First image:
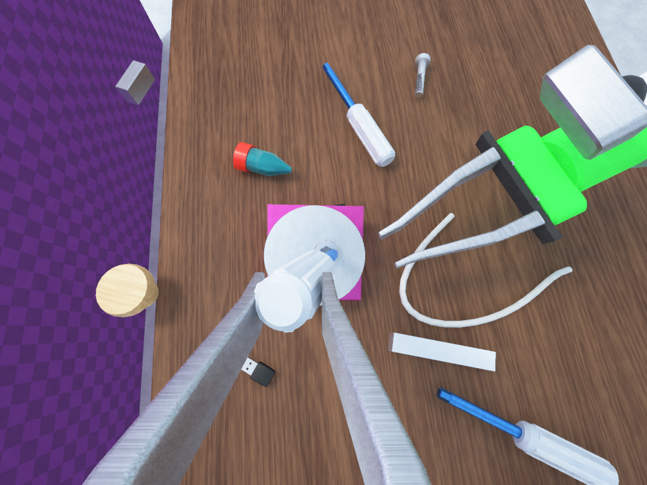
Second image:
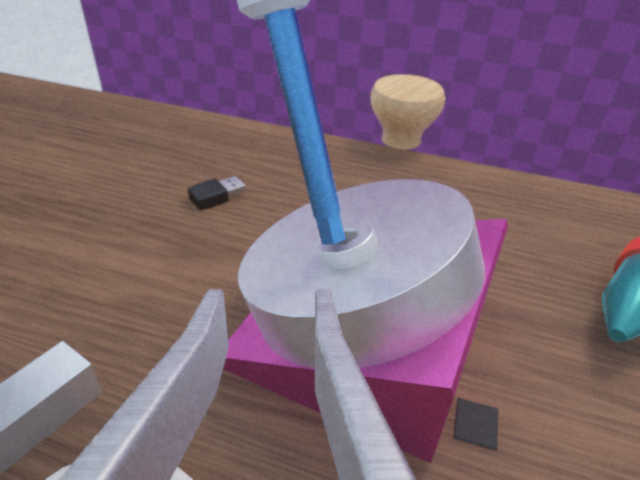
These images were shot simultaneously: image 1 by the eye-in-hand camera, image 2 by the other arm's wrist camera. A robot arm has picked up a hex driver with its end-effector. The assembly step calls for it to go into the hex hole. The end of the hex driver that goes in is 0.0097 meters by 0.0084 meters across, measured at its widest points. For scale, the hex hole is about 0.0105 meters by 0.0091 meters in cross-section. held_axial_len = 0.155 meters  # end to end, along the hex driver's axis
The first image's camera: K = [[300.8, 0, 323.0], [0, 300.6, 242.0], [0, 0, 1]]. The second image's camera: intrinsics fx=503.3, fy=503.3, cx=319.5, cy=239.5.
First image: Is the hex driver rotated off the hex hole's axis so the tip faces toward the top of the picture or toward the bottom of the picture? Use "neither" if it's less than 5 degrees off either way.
neither
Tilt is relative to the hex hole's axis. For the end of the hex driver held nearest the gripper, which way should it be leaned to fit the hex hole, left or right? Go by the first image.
right
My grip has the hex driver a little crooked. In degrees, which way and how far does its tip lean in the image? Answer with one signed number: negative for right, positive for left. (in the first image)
-9.9°
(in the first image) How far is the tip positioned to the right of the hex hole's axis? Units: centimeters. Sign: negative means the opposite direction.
0.61
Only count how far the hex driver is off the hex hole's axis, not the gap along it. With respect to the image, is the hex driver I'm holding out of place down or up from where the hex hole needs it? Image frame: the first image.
down
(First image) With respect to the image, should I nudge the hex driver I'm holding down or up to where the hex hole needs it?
up
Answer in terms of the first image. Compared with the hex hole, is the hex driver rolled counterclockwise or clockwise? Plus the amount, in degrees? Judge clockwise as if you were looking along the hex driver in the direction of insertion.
Counterclockwise, 1.4 degrees
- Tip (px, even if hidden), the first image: (333, 254)
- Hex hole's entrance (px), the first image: (326, 252)
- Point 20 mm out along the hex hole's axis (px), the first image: (326, 256)
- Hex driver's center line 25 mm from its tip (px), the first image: (329, 257)
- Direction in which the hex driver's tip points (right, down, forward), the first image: [0.16, -0.08, 0.98]
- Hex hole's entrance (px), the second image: (344, 236)
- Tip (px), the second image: (333, 240)
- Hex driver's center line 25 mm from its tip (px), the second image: (317, 171)
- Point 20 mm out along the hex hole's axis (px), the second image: (326, 187)
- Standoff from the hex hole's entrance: 0.22 cm
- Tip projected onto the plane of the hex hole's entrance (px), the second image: (335, 245)
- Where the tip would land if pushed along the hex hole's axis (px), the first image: (333, 253)
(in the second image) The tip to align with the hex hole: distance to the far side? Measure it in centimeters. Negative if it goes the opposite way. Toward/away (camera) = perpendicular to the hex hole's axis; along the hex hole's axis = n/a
0.47
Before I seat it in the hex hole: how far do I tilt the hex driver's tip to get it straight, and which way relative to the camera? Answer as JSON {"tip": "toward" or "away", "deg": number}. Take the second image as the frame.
{"tip": "away", "deg": 7.7}
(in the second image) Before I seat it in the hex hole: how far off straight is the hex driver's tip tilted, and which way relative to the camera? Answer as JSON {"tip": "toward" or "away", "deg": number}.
{"tip": "toward", "deg": 7.7}
